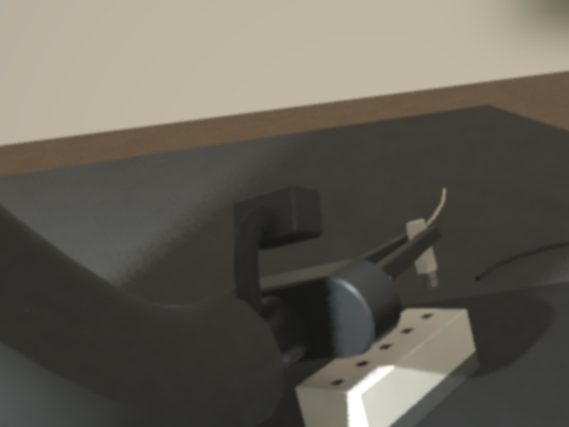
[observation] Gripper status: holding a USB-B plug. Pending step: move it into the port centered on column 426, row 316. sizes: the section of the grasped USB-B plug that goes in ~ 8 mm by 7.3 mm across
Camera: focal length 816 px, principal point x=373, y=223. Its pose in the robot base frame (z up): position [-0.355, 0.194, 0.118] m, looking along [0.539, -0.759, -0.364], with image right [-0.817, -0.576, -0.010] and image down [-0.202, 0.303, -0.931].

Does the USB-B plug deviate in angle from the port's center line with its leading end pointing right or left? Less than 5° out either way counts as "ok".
ok
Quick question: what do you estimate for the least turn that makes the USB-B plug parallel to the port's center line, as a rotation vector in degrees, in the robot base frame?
[-5, -5, 1]
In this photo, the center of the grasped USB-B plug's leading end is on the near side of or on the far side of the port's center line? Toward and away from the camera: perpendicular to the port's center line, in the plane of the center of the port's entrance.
Far side
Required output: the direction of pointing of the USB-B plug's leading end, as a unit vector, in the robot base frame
[-0.35, 0.09, -0.93]
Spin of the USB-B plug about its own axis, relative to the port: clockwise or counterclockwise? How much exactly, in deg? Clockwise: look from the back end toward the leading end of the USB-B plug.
Unclear from this view: somewhere between 31° clockwise and 25° counterclockwise. A closer look or another angle would help.
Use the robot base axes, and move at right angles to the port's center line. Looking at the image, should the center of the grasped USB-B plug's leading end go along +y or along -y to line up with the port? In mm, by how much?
24.5 mm +y
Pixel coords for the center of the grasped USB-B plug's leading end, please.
x=431, y=287
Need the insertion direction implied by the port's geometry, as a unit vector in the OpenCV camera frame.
[0.22, 0.95, 0.21]
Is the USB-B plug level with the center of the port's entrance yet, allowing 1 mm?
No
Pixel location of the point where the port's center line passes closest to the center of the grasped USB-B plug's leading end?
x=423, y=299
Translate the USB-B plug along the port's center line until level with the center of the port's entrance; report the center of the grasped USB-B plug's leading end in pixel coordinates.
x=434, y=302
